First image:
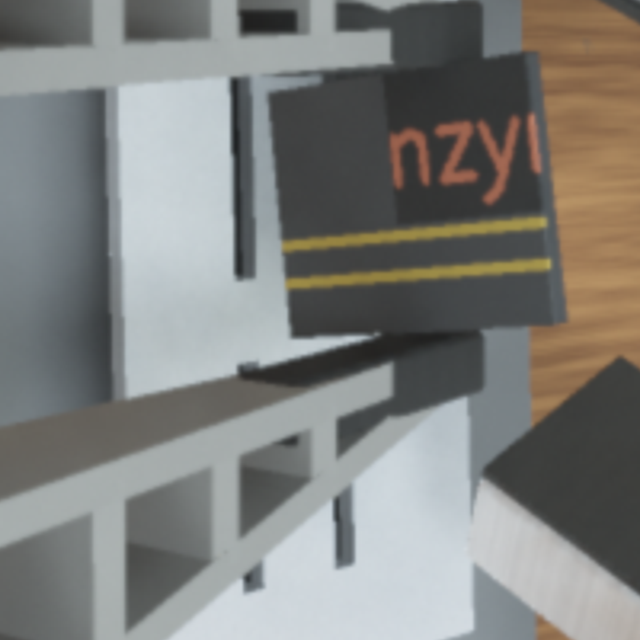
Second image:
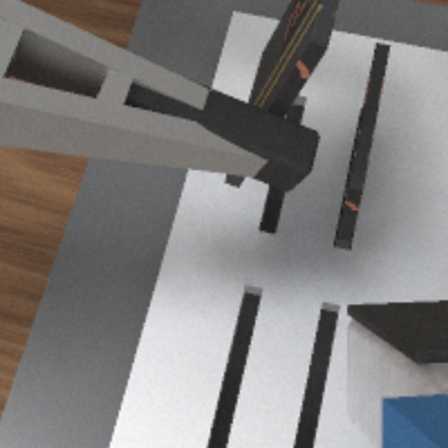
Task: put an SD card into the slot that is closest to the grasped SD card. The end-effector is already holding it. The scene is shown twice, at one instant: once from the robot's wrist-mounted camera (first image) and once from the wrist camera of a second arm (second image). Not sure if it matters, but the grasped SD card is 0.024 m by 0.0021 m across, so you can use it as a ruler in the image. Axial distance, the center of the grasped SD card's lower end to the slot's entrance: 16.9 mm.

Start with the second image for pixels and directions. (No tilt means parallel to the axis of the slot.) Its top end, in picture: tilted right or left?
right

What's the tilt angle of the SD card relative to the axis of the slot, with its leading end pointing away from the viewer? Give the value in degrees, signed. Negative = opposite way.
-5.6

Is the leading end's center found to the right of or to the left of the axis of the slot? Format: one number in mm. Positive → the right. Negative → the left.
-5

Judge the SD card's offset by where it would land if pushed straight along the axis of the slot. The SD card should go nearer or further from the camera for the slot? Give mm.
Further, 2 mm.
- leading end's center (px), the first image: [284, 214]
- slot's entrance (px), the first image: [242, 165]
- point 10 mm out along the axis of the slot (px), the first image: [290, 172]
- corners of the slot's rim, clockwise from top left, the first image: [228, 50], [250, 49], [256, 278], [234, 282]
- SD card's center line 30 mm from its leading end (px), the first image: [529, 188]
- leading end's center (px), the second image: [250, 117]
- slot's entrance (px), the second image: [283, 161]
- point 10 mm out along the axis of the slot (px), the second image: [286, 129]
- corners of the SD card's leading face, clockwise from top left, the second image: [262, 52], [275, 58], [238, 189], [223, 183]
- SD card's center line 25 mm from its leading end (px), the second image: [316, 7]
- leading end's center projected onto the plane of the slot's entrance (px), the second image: [249, 172]
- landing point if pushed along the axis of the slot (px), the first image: [202, 198]

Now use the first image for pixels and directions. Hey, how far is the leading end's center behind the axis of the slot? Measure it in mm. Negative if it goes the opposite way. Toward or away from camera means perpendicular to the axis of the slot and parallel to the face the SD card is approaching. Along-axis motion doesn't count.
-4

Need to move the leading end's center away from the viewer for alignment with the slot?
yes
